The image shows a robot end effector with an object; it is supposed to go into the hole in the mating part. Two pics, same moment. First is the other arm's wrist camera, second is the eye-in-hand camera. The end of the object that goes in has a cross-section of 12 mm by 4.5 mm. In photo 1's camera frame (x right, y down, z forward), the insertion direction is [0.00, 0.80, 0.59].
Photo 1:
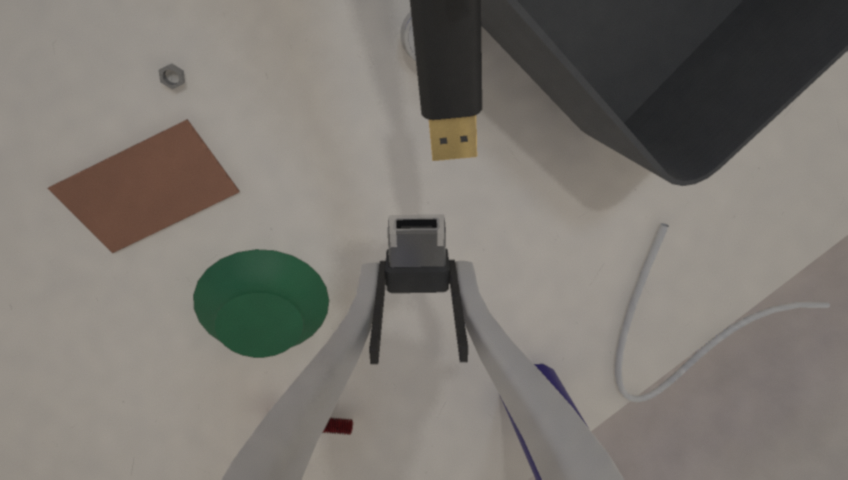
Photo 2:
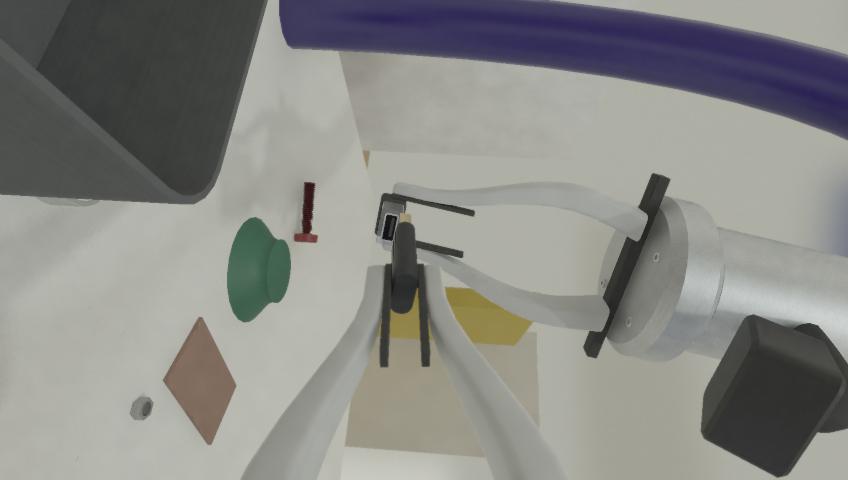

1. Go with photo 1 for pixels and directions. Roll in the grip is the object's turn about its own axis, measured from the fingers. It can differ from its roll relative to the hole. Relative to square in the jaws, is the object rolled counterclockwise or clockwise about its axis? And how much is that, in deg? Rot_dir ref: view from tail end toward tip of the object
11.7 deg clockwise
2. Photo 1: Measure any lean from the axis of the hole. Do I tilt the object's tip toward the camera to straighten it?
Yes.
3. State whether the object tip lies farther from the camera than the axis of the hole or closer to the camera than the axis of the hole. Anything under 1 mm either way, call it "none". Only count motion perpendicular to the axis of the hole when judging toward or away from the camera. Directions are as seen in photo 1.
closer
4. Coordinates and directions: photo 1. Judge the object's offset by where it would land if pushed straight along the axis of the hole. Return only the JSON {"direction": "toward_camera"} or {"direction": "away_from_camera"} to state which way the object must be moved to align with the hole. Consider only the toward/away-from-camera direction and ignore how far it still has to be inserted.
{"direction": "away_from_camera"}
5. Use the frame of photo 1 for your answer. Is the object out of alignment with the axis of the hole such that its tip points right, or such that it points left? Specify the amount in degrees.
5.0 deg right
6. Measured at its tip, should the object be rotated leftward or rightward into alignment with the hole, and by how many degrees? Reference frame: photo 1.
Leftward, 5.0°
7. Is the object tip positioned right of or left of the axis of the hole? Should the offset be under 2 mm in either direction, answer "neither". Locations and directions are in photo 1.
right
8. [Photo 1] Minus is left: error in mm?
10.6 mm
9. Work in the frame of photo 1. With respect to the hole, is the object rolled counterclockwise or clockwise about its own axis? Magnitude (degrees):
0.1 deg clockwise
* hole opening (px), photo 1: (416, 223)
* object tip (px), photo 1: (454, 155)
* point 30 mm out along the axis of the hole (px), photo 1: (415, 132)
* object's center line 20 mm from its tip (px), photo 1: (449, 81)
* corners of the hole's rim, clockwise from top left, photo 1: (396, 219), (436, 218), (437, 228), (395, 229)
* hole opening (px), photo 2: (389, 227)
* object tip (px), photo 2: (403, 226)
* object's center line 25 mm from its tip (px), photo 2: (403, 254)
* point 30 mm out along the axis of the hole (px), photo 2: (387, 251)
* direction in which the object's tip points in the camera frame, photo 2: [-0.05, -0.44, 0.90]
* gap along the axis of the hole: 25.1 mm
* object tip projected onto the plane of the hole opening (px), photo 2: (403, 209)
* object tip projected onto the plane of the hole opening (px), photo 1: (451, 231)
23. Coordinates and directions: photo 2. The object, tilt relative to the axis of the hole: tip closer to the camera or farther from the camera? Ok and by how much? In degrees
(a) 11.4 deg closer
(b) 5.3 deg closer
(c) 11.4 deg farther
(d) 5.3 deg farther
b
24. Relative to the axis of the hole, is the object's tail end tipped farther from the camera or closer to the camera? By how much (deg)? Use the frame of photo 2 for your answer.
5.3 deg farther
